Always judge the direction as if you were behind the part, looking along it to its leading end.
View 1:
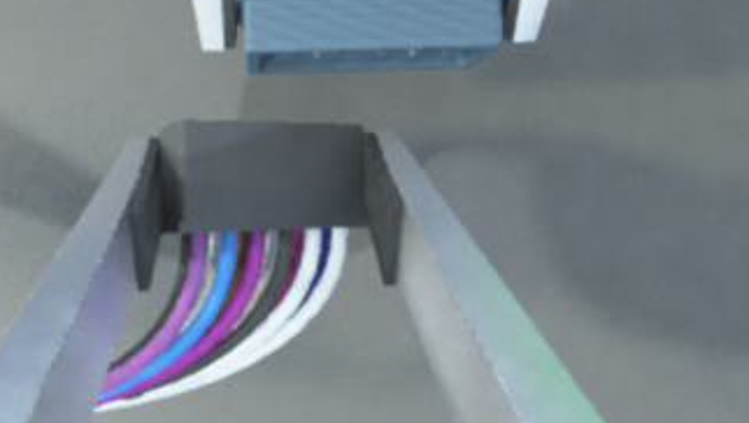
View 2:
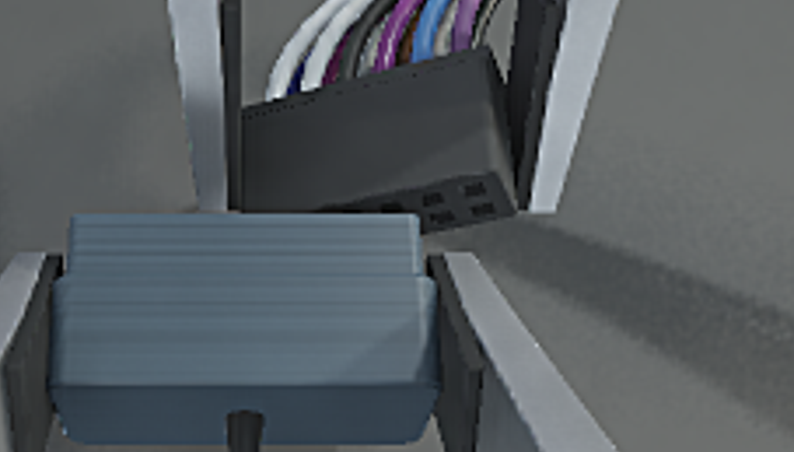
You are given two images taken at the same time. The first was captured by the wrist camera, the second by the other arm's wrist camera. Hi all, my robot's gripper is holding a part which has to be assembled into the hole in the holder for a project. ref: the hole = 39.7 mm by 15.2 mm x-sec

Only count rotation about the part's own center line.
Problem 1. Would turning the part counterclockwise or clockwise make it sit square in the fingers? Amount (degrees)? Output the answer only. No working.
Counterclockwise, 24°
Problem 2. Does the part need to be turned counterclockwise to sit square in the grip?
Yes
